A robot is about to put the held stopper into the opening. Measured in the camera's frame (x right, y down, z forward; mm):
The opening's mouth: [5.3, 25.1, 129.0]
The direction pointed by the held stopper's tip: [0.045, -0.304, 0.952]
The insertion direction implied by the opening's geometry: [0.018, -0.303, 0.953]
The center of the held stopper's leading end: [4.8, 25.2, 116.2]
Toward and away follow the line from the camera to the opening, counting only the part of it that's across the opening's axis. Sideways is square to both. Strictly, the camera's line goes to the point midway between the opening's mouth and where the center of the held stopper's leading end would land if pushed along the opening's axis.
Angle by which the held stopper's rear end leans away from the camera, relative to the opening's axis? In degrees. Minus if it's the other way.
0
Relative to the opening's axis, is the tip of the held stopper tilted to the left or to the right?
Right
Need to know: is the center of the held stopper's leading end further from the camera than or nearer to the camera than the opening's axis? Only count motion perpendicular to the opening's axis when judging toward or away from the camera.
Nearer
